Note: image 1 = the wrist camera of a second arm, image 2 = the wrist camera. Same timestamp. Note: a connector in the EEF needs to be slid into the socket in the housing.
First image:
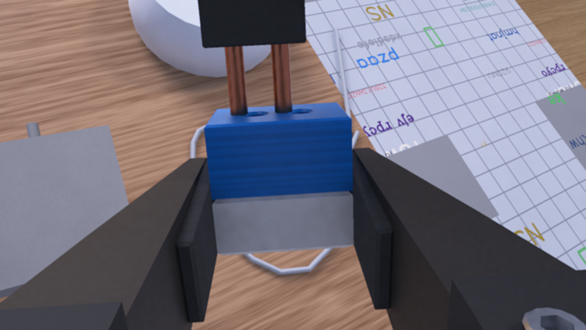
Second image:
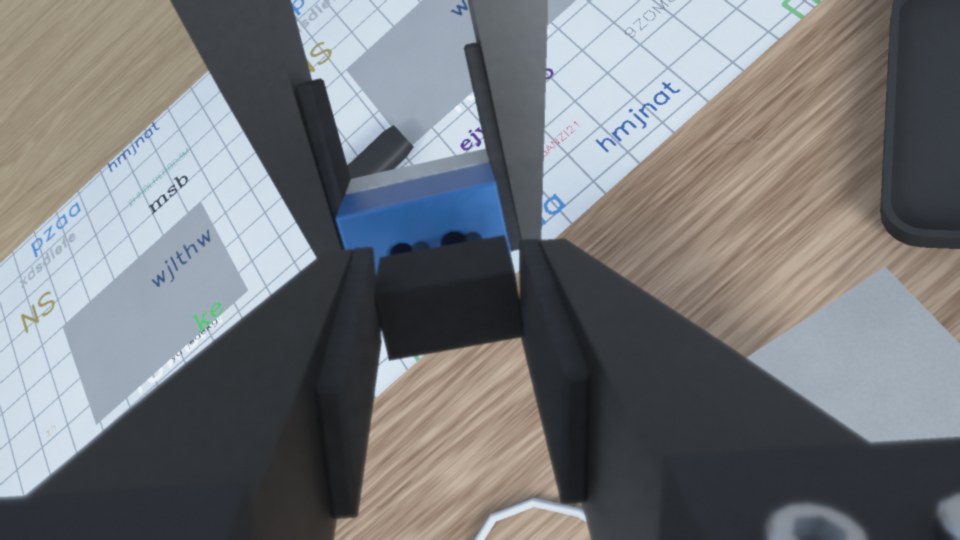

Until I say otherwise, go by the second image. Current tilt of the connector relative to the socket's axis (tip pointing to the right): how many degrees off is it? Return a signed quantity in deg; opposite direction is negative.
0
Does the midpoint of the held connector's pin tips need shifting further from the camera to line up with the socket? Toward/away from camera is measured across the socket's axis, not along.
yes
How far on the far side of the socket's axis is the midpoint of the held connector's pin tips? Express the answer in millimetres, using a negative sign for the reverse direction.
-0.8
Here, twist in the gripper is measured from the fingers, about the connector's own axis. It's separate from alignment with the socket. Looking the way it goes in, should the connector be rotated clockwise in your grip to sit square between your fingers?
Yes
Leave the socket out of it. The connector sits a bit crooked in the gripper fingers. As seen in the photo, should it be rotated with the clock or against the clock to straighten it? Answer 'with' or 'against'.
with
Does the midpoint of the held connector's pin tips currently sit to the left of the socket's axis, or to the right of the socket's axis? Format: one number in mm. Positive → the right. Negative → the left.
2.8
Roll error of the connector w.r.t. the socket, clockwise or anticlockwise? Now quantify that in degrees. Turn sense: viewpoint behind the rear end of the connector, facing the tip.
3° clockwise
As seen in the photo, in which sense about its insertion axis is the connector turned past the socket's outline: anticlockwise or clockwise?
clockwise
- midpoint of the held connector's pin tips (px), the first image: (261, 112)
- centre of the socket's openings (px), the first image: (277, 112)
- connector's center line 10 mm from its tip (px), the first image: (257, 55)
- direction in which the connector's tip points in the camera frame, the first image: [0.05, 0.96, 0.29]
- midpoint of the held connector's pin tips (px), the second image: (446, 246)
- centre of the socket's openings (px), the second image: (428, 251)
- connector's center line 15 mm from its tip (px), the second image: (448, 284)
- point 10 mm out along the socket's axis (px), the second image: (428, 276)
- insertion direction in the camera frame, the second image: [-0.06, -0.37, 0.93]
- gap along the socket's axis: 0.1 mm
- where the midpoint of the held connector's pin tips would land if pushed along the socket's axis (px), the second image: (446, 246)
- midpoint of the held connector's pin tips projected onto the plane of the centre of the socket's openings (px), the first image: (261, 113)
